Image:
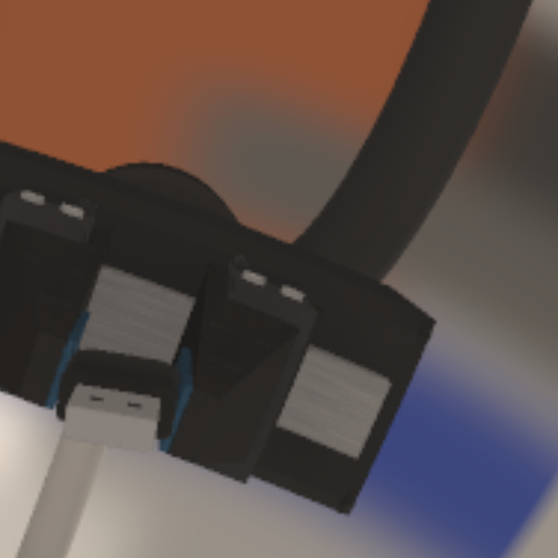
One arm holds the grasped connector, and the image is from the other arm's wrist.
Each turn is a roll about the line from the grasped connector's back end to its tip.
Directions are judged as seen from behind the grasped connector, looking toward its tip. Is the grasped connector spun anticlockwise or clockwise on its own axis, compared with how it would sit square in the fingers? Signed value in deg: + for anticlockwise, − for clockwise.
-11

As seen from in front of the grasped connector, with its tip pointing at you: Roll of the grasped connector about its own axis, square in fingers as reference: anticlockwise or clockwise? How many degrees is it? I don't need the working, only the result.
Anticlockwise, 11°

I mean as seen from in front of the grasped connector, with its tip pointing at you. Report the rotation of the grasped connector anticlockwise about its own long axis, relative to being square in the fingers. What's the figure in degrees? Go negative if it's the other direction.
11

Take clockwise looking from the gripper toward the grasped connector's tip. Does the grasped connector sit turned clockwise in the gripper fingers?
Yes

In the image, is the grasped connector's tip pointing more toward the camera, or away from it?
Toward
